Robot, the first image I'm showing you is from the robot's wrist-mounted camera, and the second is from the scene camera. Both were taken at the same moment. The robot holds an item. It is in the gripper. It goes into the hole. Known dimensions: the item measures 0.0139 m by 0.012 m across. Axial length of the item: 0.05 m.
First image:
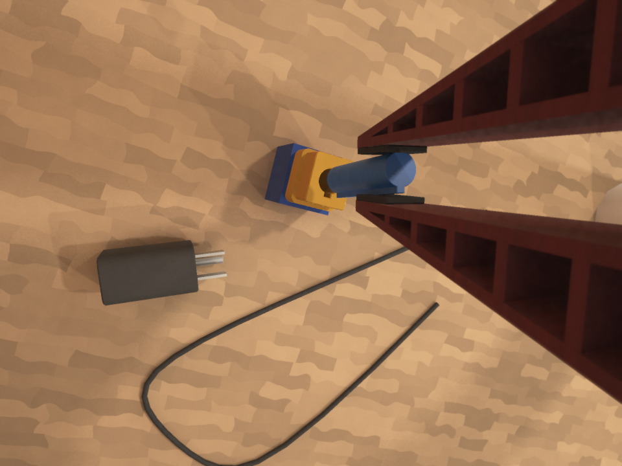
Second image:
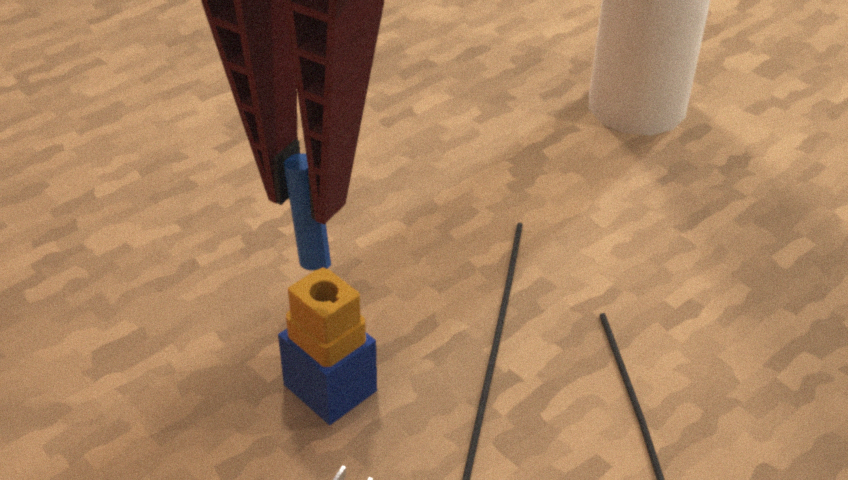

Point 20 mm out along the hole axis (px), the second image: [321, 257]

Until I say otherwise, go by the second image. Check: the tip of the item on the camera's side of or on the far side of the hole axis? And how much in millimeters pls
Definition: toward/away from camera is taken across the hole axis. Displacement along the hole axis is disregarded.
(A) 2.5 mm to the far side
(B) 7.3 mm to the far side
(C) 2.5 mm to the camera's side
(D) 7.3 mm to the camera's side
C
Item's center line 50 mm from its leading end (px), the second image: [299, 162]
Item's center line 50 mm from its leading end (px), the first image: [400, 169]
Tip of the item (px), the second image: [313, 261]

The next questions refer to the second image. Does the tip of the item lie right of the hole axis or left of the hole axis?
Left

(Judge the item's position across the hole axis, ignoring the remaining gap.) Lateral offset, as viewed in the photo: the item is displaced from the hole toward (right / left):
Left
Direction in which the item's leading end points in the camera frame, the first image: [-0.35, -0.04, 0.94]

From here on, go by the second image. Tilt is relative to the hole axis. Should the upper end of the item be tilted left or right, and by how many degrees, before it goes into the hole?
Right, 3 degrees

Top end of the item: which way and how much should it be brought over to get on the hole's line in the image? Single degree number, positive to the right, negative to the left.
3°
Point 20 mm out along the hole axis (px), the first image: [347, 182]
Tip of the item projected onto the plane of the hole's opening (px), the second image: [316, 295]

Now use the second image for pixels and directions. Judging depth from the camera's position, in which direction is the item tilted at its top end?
Away from the camera's position

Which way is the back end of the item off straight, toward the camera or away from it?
Away from the camera, by 4°.
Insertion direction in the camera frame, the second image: [-0.02, 0.73, 0.68]
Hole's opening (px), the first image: [330, 181]
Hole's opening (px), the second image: [323, 290]
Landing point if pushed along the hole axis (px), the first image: [323, 179]
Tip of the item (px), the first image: [339, 179]

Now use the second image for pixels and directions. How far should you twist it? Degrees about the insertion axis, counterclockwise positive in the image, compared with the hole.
-14

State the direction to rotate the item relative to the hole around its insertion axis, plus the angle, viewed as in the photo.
clockwise, 14°
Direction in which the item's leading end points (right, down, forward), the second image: [0.04, 0.78, 0.63]

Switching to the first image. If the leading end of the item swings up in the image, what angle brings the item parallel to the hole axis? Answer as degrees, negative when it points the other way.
5
